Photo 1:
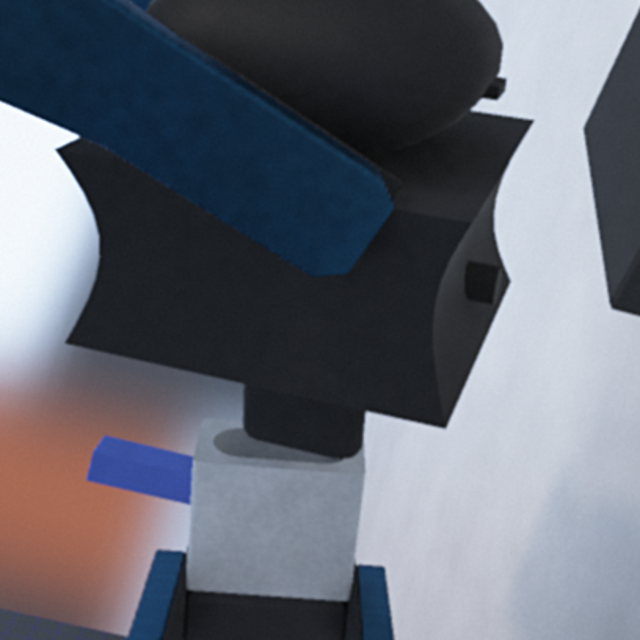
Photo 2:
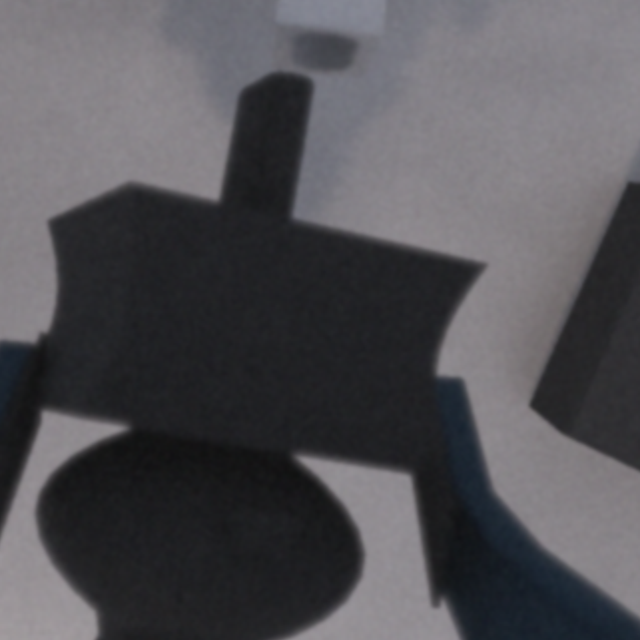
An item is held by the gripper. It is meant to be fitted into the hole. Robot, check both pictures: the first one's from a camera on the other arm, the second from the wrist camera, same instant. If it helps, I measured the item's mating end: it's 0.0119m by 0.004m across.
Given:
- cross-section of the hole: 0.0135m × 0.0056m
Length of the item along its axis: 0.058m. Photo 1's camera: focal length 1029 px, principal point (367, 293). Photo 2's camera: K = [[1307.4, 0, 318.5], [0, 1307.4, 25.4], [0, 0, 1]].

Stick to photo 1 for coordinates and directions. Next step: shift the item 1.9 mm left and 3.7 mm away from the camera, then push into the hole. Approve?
No. Tilt the item's back end 2° right and 4° away from the camera, pivoting on its leading end. Twist it 18° counterclockwise, as seen from its back end. Then make that move, and guide it straight in.
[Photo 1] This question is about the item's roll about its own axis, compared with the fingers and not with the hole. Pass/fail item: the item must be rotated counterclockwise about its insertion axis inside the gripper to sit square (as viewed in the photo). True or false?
True
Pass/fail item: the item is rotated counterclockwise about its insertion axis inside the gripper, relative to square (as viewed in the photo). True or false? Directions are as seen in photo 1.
False
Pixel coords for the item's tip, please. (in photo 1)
(302, 439)
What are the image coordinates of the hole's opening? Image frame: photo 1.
(281, 445)
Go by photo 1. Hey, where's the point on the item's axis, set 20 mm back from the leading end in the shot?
(313, 243)
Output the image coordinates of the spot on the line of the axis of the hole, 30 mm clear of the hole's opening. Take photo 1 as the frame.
(309, 149)
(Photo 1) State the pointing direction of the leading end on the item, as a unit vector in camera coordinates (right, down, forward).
[-0.08, 0.90, 0.42]
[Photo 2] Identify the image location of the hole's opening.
(323, 52)
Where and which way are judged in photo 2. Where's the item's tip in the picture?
(276, 85)
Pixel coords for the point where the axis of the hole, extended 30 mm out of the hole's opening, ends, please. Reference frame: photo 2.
(286, 409)
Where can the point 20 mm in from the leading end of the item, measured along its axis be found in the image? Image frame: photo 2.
(234, 315)
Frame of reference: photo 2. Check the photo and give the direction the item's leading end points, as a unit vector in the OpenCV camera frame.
[0.16, -0.94, 0.30]
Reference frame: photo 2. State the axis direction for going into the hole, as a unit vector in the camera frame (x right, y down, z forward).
[0.10, -0.96, 0.26]
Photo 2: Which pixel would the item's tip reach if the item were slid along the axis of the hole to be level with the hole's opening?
(280, 52)
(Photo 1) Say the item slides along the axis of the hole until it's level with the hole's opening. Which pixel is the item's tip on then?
(299, 466)
